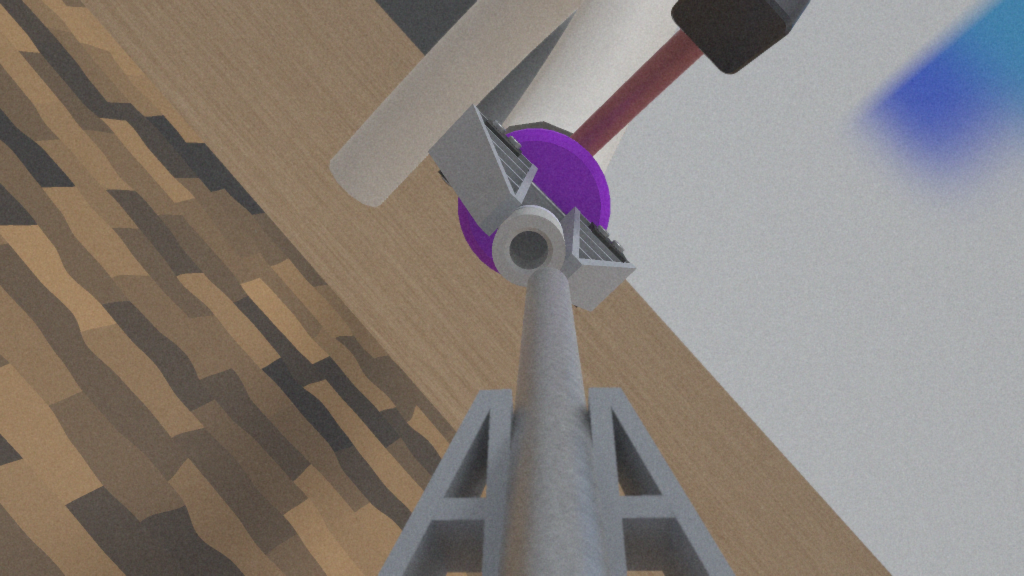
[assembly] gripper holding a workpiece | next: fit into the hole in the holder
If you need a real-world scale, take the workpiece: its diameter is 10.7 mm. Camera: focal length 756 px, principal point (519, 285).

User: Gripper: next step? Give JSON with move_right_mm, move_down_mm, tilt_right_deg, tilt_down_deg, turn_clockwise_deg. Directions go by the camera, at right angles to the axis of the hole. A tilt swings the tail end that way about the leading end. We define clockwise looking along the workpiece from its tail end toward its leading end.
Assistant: {"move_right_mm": -5.2, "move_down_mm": -5.5, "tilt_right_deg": 0, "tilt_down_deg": 0, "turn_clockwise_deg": 0}
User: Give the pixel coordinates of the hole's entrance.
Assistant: (528, 251)
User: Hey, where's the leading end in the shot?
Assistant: (547, 287)
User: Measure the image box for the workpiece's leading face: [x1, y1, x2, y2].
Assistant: [526, 267, 568, 308]
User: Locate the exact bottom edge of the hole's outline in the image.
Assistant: (528, 270)
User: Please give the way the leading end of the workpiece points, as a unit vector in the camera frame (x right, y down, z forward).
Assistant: [0.03, -0.22, 0.97]
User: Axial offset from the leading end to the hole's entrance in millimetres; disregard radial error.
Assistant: Unclear from nearly end-on: probably 14 to 36 mm. A side view would help.
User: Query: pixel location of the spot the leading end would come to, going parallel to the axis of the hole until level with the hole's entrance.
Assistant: (547, 270)
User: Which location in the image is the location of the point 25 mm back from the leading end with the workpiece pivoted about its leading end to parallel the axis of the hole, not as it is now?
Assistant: (548, 313)
